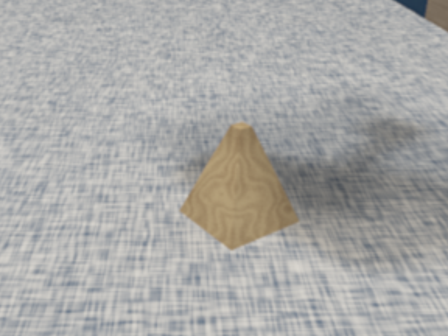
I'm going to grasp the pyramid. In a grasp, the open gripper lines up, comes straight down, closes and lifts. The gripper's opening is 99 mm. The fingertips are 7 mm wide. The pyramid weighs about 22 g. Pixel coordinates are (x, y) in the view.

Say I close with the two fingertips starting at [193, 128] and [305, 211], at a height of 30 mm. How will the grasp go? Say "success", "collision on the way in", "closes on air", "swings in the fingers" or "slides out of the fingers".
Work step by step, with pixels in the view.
Way in: clear.
The fingers overlap it by 20 mm from their tips.
Width at the pads: 21 mm
Once gripped, the pads press on it about 20° from head-on.
Weight: about 22 g
Center of mass: [239, 190], 0 mm horizontally from the middle of where it's gripped
The pads can hold that.
Answer: success
